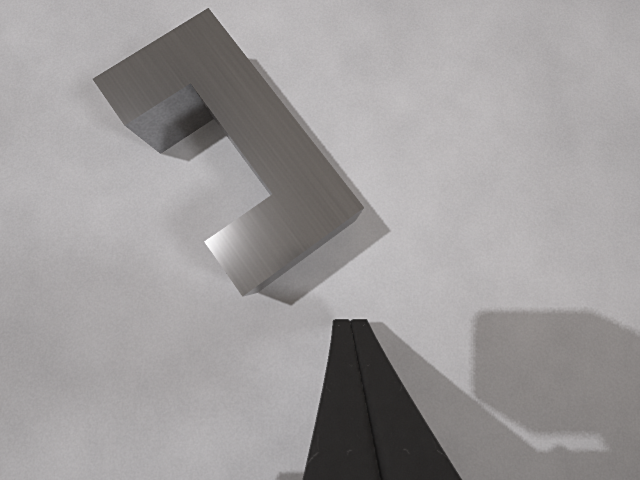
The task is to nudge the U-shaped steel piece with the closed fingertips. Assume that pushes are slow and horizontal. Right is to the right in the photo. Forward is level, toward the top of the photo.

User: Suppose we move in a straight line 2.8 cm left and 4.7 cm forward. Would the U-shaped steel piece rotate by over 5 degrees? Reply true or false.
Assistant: false

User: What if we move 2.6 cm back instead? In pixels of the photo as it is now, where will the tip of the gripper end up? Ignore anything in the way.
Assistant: (350, 414)

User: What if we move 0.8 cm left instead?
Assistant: (325, 328)

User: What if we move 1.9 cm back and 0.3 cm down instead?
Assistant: (349, 388)

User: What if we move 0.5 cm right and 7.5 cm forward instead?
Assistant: (359, 112)
